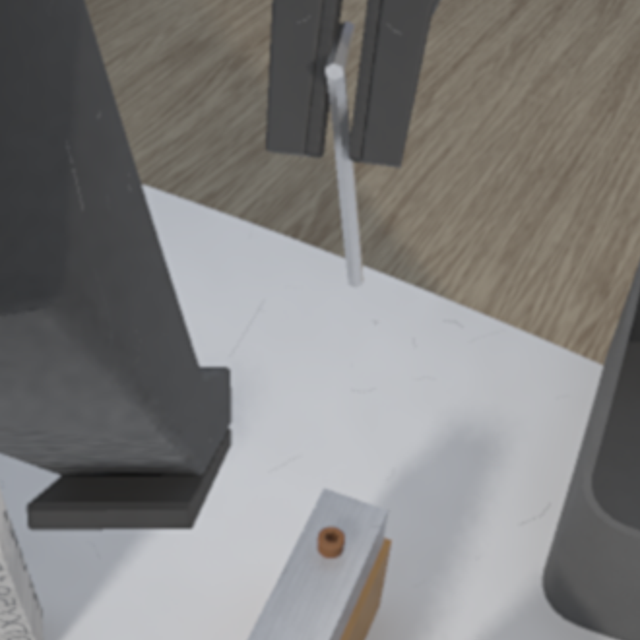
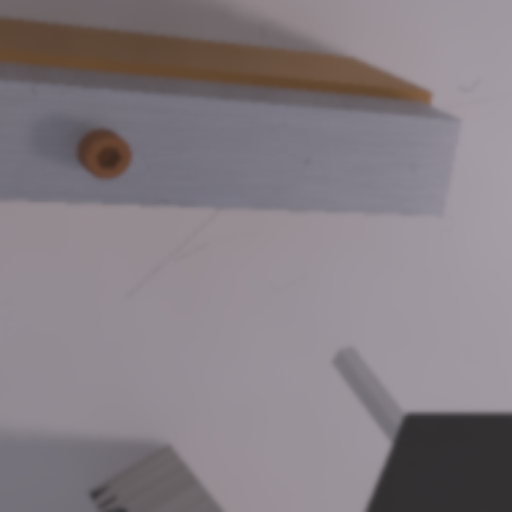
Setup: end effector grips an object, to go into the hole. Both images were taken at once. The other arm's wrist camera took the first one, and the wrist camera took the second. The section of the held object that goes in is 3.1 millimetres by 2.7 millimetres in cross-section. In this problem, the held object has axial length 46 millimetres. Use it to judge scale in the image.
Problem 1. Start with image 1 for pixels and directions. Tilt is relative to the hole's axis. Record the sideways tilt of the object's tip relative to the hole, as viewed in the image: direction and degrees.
Right, 8°

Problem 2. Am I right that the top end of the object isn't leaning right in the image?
Yes

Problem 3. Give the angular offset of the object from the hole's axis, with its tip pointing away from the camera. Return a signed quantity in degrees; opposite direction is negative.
-3

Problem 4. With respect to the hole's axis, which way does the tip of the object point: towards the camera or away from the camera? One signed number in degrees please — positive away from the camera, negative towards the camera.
-3

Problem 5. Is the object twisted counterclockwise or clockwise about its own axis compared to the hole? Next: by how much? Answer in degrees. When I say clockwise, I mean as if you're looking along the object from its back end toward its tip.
Hard to tell from this view: somewhere between 10° counterclockwise and 43° counterclockwise. A closer look or another angle would help.

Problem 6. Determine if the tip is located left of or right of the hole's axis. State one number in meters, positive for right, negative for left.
0.0000
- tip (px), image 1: (355,283)
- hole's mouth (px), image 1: (331,537)
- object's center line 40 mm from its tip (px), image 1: (338,92)
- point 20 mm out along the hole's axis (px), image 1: (336,489)
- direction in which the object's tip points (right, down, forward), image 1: [0.10, 0.61, 0.78]
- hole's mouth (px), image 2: (109,158)
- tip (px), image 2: (344,358)
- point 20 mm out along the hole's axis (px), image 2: (150,193)
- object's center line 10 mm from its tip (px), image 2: (383,409)
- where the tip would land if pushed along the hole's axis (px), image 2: (109,158)
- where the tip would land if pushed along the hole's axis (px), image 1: (331,537)
